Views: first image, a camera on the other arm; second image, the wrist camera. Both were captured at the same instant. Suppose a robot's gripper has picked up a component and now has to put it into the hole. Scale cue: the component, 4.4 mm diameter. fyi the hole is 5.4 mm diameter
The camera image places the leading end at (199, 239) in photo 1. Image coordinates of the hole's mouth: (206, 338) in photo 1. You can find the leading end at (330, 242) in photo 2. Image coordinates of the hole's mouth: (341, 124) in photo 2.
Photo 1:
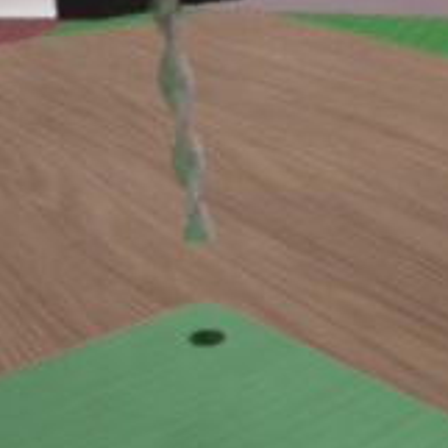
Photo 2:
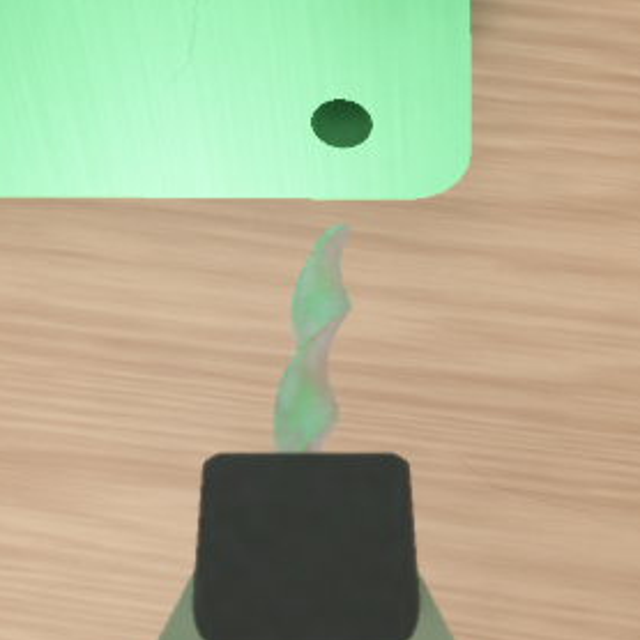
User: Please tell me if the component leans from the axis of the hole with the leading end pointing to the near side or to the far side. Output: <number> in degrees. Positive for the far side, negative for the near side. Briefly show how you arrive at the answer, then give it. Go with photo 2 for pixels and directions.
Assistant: If it were straight, the component would be seen about 43° from end-on
It's seen about 38° from end-on
Its tail end leans 43 - 38 = 5° to the near side, so its leading end points to the far side
Answer: 5
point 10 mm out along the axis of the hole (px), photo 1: (202, 272)
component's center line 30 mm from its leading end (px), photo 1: (166, 21)
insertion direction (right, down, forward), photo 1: [0.03, 0.91, 0.40]
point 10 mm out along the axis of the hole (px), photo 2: (331, 200)
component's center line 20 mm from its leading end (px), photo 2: (304, 430)
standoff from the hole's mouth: 14.8 mm
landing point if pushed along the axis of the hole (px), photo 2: (345, 124)
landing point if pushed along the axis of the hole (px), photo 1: (205, 337)
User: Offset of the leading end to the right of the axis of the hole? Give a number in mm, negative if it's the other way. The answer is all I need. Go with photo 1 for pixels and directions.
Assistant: -0.2
